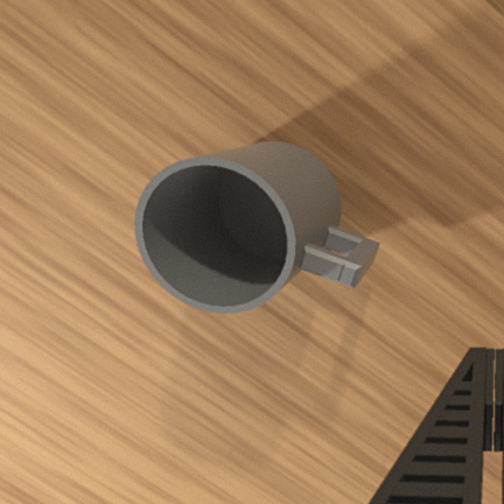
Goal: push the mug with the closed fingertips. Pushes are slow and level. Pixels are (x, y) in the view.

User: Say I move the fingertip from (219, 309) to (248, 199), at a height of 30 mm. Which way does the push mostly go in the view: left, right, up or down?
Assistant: up

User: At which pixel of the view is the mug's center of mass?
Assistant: (266, 221)

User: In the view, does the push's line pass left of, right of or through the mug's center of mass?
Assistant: Left of it

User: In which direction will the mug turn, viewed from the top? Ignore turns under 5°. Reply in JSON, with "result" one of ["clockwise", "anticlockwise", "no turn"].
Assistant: {"result": "clockwise"}
